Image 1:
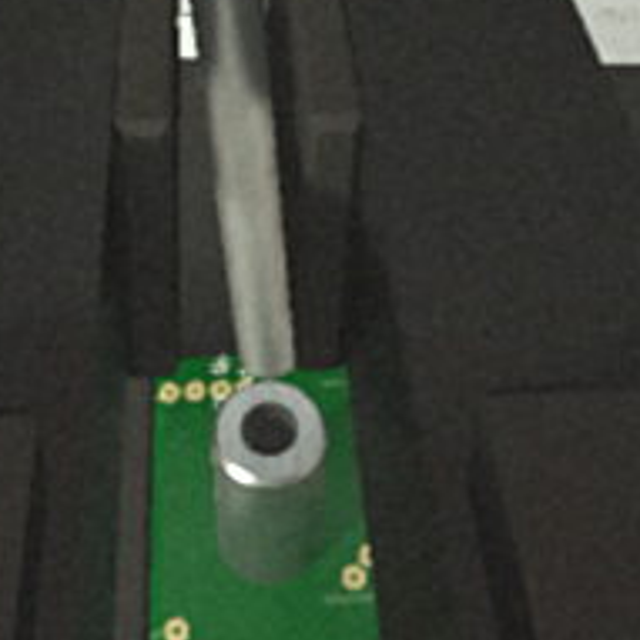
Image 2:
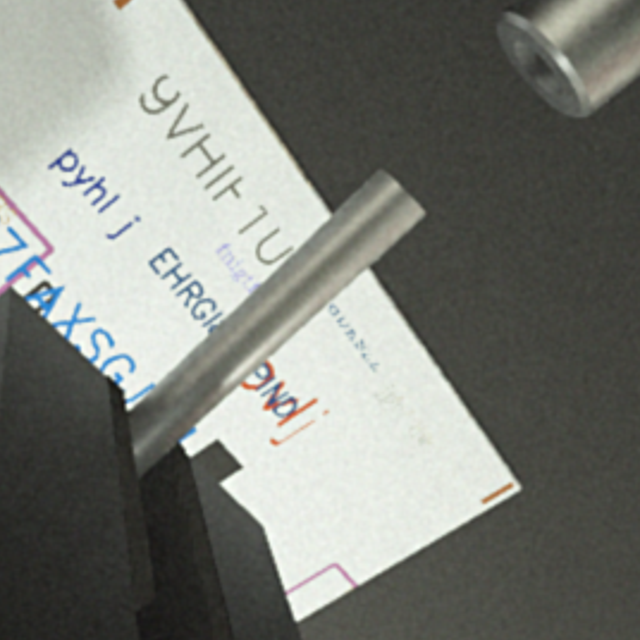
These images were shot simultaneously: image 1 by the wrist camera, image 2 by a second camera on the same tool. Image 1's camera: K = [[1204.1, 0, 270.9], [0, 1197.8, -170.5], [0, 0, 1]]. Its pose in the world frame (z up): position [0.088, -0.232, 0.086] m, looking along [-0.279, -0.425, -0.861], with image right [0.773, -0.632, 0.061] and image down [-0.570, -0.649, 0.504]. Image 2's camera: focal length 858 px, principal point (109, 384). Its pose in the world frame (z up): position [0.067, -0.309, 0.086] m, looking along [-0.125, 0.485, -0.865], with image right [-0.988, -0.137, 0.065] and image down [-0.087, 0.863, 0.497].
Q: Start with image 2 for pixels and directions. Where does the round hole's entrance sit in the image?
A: (538, 69)
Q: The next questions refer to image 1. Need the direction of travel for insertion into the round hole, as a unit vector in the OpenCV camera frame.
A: [0.00, 0.86, 0.51]
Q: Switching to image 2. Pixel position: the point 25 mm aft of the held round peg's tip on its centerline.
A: (155, 424)
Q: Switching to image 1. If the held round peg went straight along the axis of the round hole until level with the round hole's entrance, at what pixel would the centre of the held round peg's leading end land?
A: (270, 443)
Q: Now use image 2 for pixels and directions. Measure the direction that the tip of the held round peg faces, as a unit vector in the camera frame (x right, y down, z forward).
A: [0.68, -0.67, -0.31]
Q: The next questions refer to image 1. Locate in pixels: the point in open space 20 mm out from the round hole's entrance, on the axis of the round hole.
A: (268, 257)
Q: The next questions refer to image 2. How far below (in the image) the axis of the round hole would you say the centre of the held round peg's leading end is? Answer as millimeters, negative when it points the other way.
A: +1
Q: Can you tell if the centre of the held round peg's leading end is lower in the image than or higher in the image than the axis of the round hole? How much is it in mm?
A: Lower, 1 mm
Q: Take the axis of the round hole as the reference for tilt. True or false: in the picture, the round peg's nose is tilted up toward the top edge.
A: True
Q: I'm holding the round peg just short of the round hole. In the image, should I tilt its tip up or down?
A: Down
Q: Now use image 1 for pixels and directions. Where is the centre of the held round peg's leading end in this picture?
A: (269, 350)
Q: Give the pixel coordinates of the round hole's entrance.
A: (269, 428)
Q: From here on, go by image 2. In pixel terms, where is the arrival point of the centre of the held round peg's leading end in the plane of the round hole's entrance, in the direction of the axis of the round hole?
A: (547, 73)
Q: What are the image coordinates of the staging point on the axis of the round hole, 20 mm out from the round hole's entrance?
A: (300, 264)
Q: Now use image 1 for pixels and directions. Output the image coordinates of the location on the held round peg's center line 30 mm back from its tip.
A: (231, 43)
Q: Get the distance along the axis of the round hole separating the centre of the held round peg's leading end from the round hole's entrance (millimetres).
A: 11 mm
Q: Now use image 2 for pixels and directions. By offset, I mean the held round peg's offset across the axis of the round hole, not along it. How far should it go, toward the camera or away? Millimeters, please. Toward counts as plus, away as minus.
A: -1 mm
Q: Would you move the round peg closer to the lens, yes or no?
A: No
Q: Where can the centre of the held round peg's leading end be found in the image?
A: (403, 191)
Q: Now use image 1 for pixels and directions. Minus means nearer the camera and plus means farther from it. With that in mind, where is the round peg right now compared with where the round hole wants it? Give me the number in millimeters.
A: -1 mm
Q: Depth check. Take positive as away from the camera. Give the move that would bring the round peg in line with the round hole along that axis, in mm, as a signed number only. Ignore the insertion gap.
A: +1
